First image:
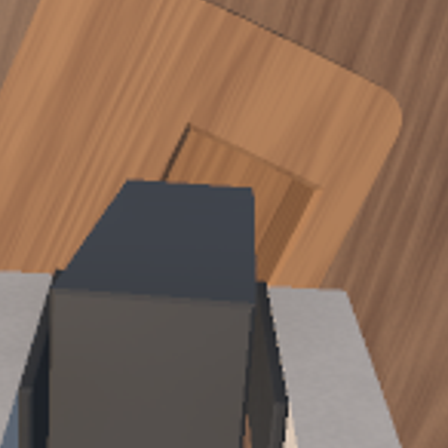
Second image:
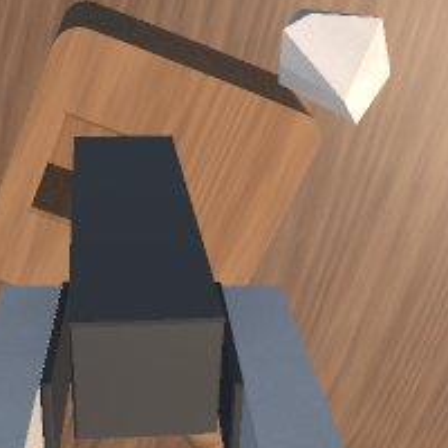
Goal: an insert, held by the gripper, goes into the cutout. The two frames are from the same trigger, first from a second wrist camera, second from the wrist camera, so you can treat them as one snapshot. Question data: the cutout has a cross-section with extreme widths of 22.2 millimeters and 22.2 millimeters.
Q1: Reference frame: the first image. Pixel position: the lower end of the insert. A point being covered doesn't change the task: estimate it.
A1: [186, 244]
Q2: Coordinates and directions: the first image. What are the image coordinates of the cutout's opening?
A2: [223, 222]
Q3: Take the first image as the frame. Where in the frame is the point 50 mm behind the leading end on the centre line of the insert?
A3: [160, 342]
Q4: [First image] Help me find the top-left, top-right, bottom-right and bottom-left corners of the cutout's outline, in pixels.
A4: [190, 130], [316, 191], [254, 310], [131, 253]
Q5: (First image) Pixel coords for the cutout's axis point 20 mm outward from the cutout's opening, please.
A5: [225, 252]
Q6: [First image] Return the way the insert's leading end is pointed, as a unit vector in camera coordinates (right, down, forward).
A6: [0.10, -0.28, 0.95]
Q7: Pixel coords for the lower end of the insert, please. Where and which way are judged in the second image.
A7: [123, 179]
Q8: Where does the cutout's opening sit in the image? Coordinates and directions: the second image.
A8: [96, 181]
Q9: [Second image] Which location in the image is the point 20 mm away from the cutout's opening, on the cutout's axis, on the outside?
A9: [93, 222]
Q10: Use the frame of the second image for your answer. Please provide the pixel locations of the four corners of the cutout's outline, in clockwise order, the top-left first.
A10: [65, 116], [164, 153], [125, 241], [30, 208]
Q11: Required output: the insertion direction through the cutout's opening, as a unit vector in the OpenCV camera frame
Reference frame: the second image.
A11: [-0.03, -0.36, 0.93]
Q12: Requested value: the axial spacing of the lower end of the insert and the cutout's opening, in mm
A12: 5.8 mm
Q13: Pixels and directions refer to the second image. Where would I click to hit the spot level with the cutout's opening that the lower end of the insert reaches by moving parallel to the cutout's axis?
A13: [123, 169]
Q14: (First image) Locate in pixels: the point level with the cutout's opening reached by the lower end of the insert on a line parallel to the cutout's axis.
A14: [187, 236]
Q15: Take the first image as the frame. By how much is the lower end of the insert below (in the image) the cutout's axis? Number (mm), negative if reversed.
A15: 2.4
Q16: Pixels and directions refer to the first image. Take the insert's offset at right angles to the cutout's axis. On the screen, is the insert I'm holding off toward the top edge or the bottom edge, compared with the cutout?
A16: bottom
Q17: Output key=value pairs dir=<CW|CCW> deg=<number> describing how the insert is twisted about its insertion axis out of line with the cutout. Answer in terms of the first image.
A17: dir=CCW deg=22
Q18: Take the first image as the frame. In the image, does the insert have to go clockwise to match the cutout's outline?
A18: Yes.
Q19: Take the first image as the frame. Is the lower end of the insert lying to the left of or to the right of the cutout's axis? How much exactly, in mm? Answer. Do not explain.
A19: Left, 5.8 mm
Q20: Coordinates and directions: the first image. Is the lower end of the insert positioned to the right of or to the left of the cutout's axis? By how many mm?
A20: Left, 5.8 mm
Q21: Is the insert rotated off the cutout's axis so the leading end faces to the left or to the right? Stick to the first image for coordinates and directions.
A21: Right
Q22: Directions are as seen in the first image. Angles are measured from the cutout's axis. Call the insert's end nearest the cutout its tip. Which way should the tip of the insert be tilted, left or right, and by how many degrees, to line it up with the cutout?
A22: Left, 2 degrees
